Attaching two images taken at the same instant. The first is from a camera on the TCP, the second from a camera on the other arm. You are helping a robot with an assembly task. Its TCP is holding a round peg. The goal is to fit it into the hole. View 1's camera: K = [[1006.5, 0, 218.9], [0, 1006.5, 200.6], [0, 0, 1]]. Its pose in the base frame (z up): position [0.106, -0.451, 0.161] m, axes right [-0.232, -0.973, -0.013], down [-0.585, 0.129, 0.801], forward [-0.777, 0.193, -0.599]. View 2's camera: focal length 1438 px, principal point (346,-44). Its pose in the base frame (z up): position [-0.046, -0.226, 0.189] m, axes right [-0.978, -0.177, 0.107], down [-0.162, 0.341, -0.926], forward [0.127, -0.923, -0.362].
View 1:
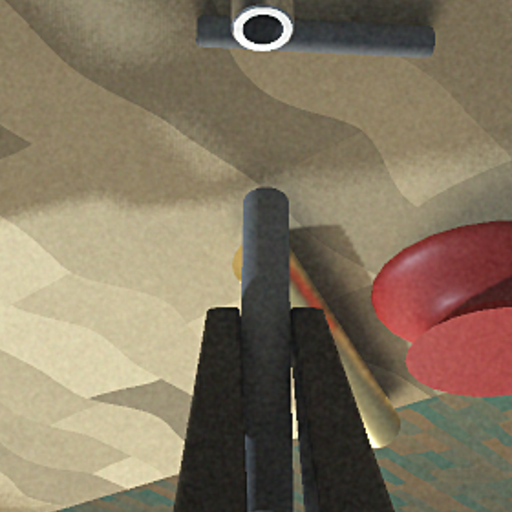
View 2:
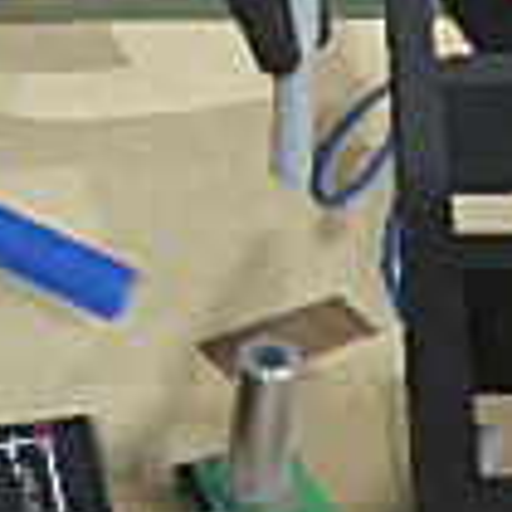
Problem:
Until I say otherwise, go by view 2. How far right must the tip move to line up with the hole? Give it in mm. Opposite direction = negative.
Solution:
-0.5
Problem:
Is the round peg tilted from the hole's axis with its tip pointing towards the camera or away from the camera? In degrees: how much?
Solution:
0.2 degrees towards
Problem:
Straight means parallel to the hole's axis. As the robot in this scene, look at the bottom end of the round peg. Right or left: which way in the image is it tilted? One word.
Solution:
right
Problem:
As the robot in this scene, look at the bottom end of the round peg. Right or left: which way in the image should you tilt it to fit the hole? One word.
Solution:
left
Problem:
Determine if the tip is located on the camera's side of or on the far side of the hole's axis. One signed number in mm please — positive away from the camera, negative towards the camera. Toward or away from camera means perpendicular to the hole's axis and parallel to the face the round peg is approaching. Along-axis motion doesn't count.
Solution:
-0.2
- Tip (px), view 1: (265,198)
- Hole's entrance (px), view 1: (262,29)
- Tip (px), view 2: (291,175)
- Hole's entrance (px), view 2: (268,355)
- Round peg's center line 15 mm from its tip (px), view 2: (294,93)
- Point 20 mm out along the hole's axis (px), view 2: (279,256)
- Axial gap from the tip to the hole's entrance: 35.6 mm
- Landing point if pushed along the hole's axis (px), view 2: (271,356)
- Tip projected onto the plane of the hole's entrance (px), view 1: (262,32)
